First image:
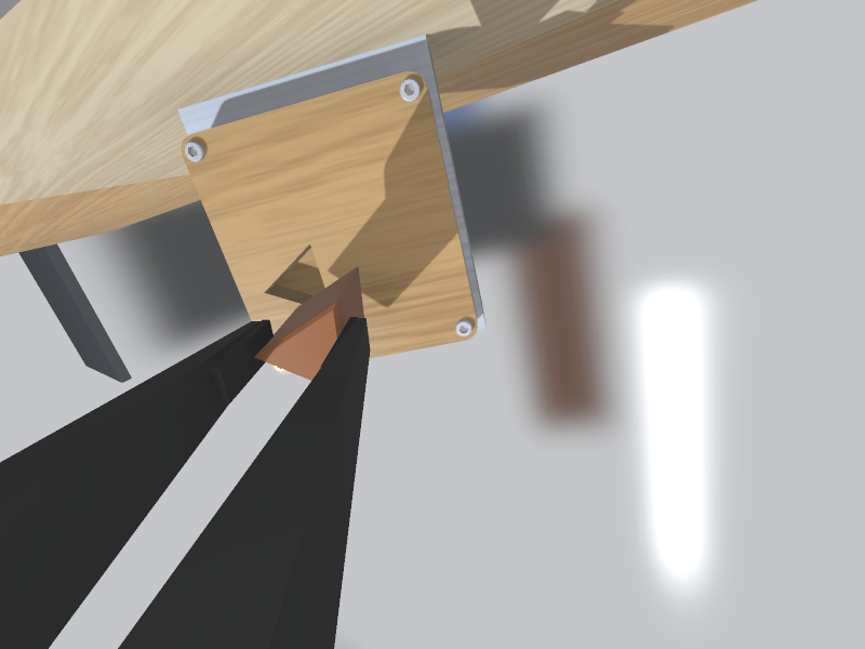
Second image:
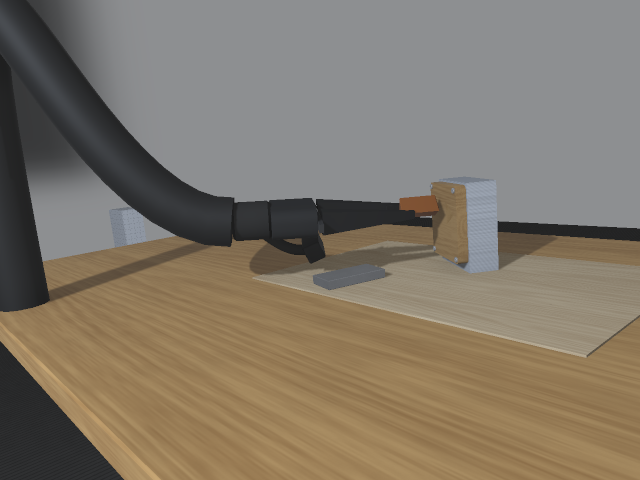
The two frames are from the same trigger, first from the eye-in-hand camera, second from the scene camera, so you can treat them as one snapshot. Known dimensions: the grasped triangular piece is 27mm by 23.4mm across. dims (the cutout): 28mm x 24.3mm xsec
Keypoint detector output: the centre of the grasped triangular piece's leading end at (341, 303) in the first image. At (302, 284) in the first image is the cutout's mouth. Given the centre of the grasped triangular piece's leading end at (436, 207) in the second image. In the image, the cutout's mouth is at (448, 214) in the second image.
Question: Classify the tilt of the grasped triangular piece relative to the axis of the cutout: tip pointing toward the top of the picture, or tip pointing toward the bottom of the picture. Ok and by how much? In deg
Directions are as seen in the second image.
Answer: Down, 1 degree
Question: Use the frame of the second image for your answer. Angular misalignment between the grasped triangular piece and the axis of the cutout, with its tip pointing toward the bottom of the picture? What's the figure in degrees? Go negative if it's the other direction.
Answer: 1
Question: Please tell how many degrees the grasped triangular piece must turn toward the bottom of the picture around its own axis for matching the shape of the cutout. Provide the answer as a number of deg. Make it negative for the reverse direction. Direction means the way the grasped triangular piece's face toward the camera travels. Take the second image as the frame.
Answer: -10
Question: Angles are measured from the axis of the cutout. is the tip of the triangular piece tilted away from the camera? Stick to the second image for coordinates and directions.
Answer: no
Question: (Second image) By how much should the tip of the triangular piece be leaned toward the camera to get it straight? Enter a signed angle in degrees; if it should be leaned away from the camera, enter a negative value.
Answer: -6°
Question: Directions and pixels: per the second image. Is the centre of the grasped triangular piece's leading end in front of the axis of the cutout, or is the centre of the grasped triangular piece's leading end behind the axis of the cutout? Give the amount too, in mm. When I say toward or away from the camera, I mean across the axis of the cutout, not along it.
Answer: Behind, 14.4 mm
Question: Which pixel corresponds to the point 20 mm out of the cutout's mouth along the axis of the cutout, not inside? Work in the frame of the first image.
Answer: (281, 300)
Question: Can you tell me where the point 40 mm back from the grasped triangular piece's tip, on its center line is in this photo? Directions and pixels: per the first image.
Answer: (317, 346)
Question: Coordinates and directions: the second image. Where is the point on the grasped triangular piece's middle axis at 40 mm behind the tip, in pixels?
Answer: (404, 209)
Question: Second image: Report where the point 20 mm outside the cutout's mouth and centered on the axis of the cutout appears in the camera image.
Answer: (432, 215)
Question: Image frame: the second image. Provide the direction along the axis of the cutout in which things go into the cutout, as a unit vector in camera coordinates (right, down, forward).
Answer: [0.99, -0.11, 0.12]
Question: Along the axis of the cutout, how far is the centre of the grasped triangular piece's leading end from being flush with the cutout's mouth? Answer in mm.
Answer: 8.9 mm
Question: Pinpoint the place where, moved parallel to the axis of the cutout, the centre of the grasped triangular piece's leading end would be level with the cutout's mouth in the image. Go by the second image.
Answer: (443, 206)
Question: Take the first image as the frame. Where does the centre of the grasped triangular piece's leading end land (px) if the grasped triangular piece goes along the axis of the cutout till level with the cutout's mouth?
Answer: (347, 295)
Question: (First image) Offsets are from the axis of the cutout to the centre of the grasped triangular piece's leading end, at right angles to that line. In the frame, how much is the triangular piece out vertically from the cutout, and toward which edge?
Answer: 4.3 mm, toward the bottom edge
